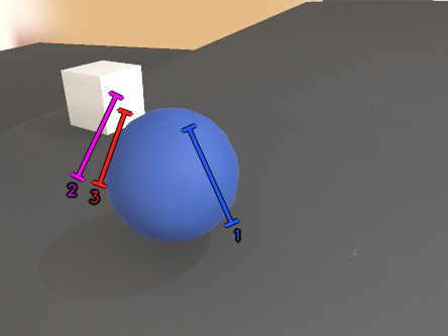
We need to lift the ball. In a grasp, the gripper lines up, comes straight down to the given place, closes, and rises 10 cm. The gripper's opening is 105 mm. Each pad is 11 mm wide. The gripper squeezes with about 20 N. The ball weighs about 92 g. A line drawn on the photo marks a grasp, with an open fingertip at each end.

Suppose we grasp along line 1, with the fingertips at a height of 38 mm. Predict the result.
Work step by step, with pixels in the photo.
Open fingertips: (188, 128) and (231, 223)
Way in: clear.
The fingers overlap it by 26 mm from their tips.
Width at the pads: 59 mm
Once gripped, the pads press on it about 20° from head-on.
Weight: about 92 g
Center of mass: (172, 176), 17 mm horizontally from the middle of where it's gripped
The pads can hold that.
Answer: It's held firmly, and lifts cleanly.
